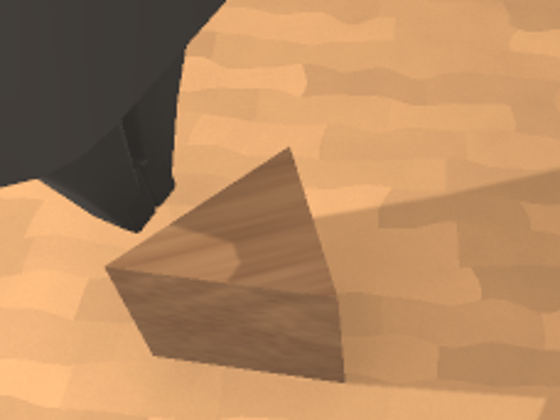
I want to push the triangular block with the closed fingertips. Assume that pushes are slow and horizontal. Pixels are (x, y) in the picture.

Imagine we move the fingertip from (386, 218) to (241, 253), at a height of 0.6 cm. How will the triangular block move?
It slides, and turns counterclockwise by about 60° (seen from above).
